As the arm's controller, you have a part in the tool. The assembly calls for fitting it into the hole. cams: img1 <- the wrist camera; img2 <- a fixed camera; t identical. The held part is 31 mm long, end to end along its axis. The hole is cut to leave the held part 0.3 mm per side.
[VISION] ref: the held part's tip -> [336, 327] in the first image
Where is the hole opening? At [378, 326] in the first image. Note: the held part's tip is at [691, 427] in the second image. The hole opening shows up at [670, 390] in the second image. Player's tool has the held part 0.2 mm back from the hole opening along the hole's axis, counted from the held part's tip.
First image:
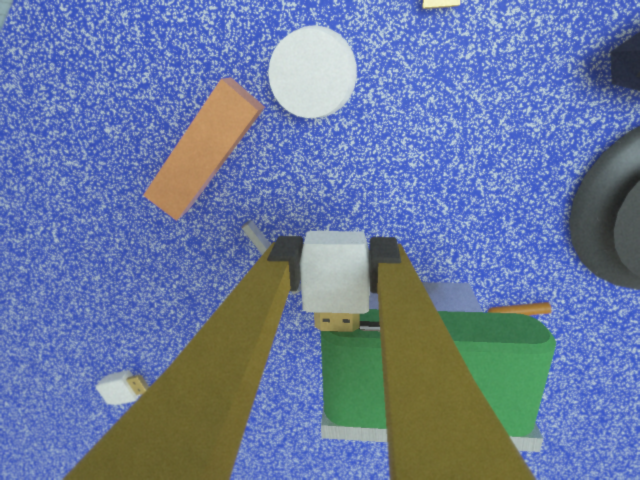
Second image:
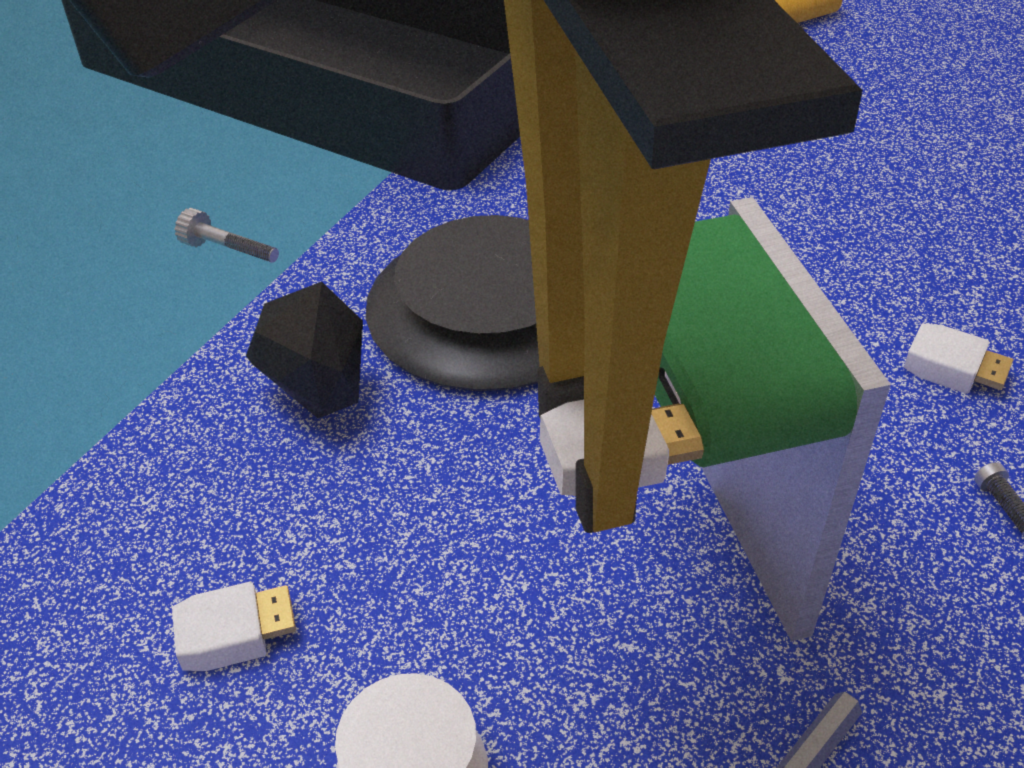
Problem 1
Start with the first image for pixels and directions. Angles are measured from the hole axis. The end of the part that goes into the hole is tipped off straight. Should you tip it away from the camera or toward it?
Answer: toward
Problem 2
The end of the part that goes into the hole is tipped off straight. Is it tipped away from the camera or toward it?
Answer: away
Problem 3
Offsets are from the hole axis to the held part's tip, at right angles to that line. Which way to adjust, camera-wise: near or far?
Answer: Far.
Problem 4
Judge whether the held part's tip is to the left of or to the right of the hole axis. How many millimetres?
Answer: left, 12.9 mm
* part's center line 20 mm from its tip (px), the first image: [335, 272]
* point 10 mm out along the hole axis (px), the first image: [378, 299]
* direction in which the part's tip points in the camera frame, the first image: [0.04, 0.90, 0.44]
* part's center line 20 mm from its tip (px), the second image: [602, 444]
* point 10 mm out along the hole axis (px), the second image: [627, 399]
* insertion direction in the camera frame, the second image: [0.97, -0.19, 0.17]
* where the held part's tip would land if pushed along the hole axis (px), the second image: [692, 427]
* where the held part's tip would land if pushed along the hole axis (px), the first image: [336, 327]
